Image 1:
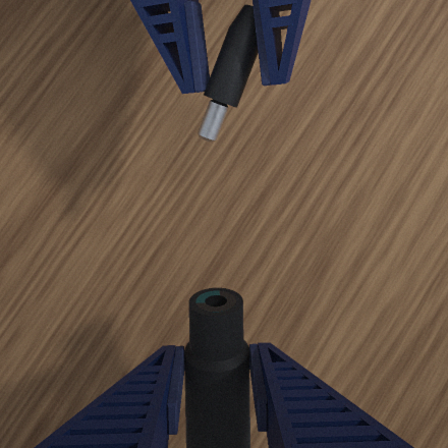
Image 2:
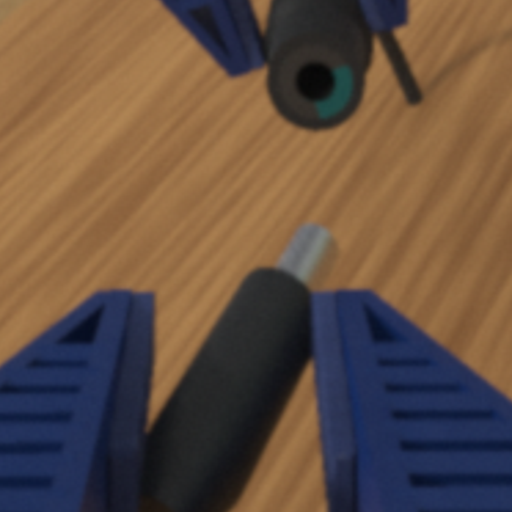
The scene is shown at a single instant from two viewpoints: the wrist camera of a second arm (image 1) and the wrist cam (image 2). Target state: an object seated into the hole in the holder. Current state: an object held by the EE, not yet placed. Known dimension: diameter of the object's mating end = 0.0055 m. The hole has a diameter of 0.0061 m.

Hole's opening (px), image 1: (216, 300)
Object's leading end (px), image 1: (205, 139)
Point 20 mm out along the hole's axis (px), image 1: (214, 228)
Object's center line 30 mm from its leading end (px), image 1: (245, 35)
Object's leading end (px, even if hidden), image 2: (319, 241)
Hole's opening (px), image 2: (315, 81)
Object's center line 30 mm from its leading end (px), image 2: (196, 459)
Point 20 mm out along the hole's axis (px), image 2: (310, 145)
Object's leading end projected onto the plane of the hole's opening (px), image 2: (328, 76)
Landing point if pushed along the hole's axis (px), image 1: (208, 301)

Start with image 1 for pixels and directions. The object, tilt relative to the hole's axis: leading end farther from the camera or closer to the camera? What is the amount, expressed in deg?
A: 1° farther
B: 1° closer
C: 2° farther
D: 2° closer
D

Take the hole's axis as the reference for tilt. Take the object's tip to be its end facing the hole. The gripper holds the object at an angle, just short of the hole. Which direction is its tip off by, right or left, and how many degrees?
Left, 22 degrees

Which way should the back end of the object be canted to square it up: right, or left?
It should be canted left.

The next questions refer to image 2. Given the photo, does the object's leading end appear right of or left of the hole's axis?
Right
